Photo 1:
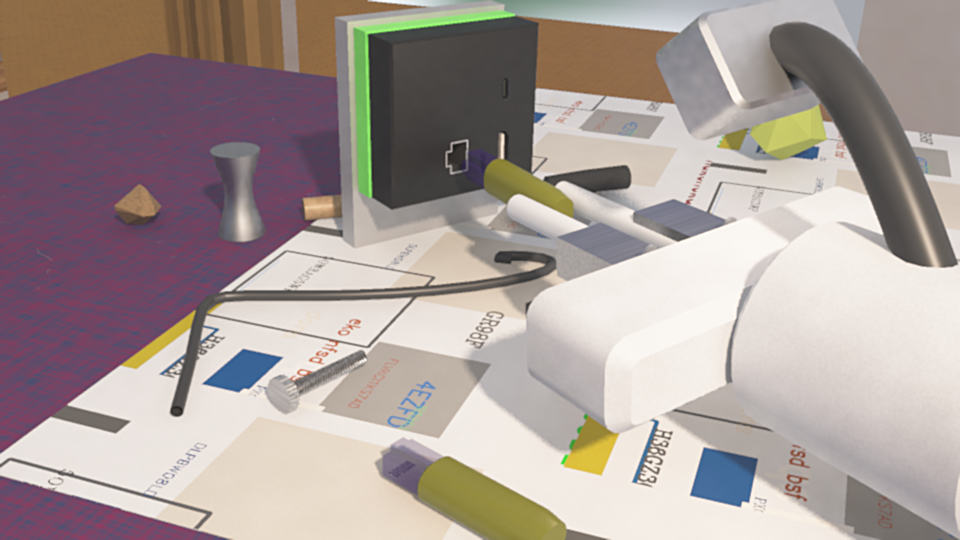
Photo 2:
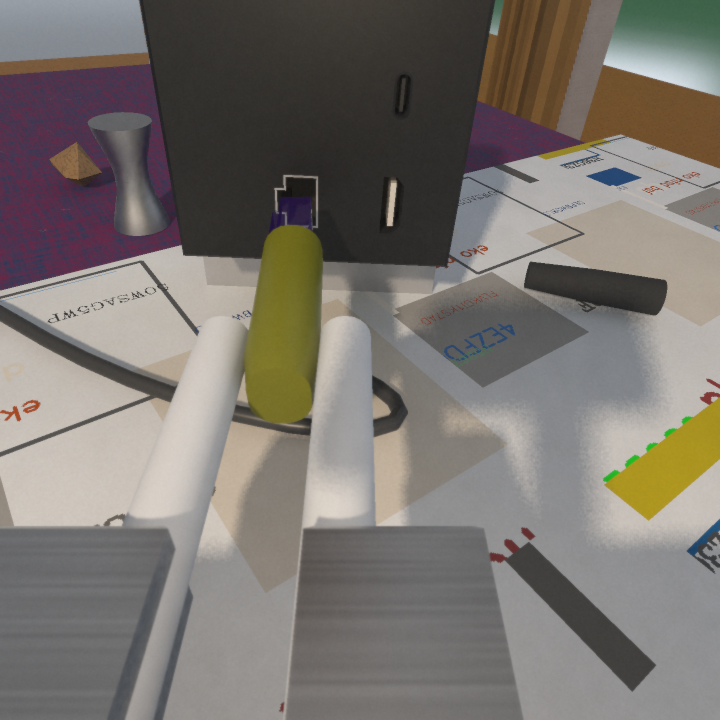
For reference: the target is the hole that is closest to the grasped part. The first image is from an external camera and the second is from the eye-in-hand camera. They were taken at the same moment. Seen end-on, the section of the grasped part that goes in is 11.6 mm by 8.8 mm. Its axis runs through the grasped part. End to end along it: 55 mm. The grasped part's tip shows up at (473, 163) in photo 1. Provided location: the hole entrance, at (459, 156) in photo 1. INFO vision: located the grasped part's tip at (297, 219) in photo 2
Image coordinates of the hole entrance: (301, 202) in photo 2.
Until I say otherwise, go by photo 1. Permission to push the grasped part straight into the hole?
Not yet. Swing the grasped part's back end 2° up in the image and 3° towards the camera, pivoting on its tip. Twist it 3° clockwise, as seen from its back end. Then guide it straight in.
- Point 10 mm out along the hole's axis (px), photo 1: (473, 163)
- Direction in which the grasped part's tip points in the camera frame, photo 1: [-0.59, -0.40, 0.70]
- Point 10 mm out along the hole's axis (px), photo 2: (298, 220)
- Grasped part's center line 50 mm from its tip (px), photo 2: (281, 373)
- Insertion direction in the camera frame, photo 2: [-0.01, -0.64, 0.76]
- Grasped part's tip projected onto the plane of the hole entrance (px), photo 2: (301, 201)
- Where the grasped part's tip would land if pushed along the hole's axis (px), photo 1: (459, 156)

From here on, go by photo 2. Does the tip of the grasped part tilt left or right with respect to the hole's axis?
Left

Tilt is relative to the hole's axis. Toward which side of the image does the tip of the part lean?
Left
